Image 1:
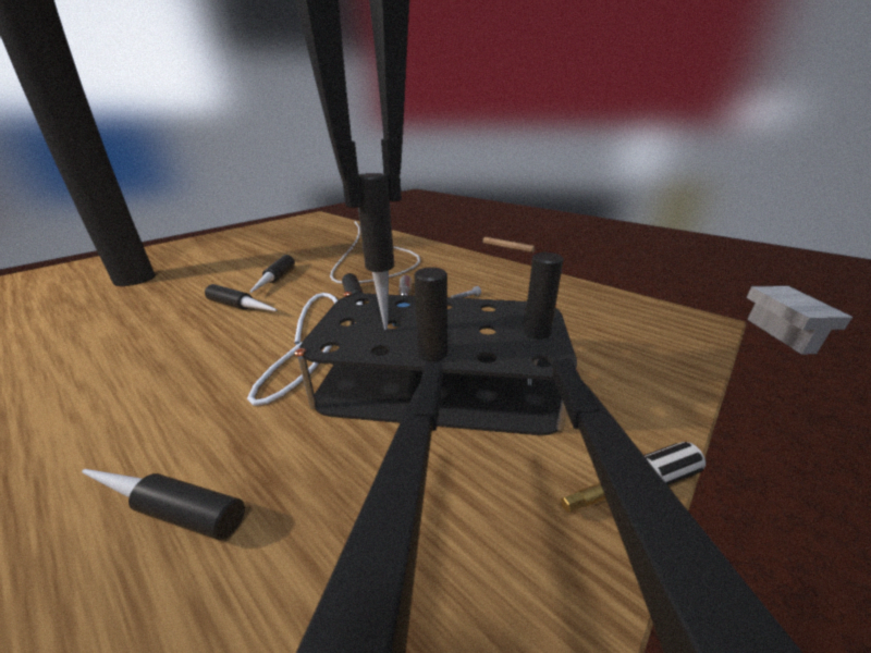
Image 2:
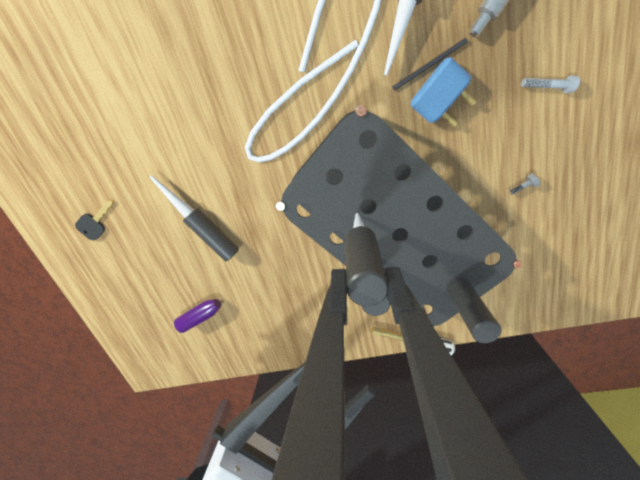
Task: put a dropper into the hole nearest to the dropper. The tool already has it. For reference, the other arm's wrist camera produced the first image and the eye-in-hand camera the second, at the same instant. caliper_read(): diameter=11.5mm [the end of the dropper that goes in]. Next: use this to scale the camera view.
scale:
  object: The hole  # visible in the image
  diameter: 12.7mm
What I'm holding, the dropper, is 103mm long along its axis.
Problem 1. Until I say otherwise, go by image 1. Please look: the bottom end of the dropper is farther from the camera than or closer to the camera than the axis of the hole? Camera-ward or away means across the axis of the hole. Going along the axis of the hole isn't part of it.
Closer
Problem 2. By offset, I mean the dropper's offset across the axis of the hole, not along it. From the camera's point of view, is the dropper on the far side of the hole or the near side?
The near side
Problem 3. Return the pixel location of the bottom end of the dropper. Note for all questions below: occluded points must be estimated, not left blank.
(386, 328)
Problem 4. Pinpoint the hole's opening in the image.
(393, 324)
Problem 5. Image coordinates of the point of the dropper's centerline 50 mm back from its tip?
(379, 262)
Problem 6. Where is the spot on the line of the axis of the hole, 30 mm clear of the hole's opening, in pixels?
(390, 287)
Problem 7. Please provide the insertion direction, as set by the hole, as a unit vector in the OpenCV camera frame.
[0.01, 0.86, 0.50]
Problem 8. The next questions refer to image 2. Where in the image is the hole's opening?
(368, 207)
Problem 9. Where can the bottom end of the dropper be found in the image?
(357, 214)
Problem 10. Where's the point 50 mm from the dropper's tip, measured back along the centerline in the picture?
(361, 242)
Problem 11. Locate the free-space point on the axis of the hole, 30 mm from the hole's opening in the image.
(372, 221)
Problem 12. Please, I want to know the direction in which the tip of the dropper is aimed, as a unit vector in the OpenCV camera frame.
[0.07, -0.41, 0.91]
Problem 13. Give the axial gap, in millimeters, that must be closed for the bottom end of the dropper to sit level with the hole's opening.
1.7 mm
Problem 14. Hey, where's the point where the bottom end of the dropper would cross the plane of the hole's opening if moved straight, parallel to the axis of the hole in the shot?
(357, 213)
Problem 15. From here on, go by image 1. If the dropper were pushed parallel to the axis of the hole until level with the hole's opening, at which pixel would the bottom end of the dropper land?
(386, 330)
